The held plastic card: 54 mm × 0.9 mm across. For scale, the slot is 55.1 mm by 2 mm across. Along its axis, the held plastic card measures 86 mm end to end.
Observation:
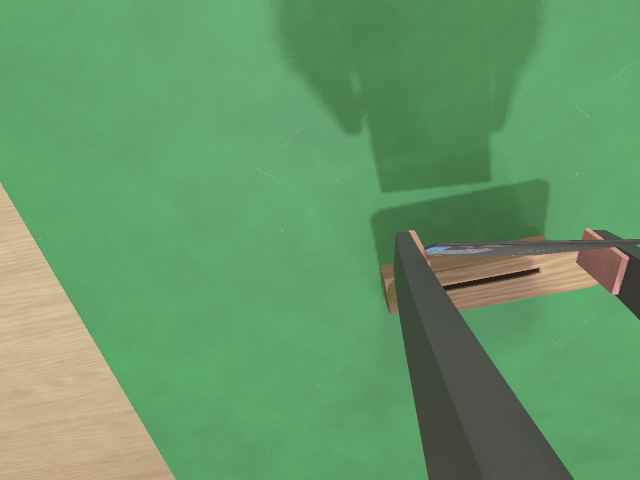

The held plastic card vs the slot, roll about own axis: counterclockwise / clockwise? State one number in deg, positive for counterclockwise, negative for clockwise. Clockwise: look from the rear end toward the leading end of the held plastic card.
-10.0

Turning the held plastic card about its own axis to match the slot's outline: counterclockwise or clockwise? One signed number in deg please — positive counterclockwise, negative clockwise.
10.0

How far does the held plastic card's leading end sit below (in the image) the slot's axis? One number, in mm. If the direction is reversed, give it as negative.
-11

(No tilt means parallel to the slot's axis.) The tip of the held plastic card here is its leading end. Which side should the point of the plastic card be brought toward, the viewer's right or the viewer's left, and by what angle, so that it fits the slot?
The viewer's left, 1.9°

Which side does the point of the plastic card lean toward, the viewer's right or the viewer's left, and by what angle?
The viewer's right, 1.9°

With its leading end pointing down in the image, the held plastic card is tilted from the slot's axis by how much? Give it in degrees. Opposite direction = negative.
-0.2

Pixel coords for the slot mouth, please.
(475, 282)

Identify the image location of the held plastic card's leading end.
(470, 255)

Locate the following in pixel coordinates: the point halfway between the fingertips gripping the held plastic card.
(496, 246)

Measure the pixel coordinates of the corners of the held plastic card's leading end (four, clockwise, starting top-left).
(408, 255), (532, 253), (532, 255), (408, 257)

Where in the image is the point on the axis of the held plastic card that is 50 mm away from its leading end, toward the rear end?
(504, 249)

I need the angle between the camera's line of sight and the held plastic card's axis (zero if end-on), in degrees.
12.4°

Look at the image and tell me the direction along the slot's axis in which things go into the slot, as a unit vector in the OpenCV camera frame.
[0.06, 0.07, 1.00]

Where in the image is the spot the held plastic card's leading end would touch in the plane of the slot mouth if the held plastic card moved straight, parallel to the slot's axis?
(468, 255)
